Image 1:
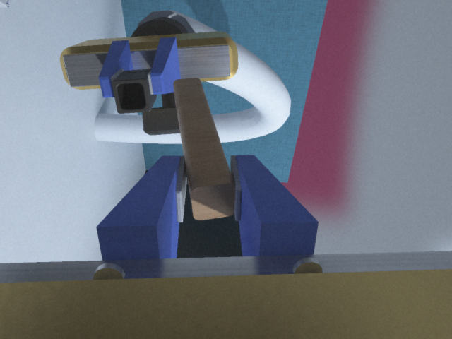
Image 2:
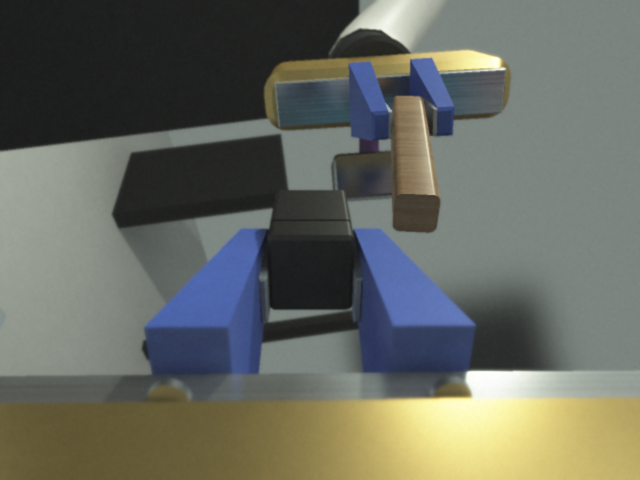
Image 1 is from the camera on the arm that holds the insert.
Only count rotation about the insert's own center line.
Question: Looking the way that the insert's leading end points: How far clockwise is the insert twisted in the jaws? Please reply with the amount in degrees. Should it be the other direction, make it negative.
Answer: -2
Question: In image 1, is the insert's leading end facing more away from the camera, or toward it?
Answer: Away
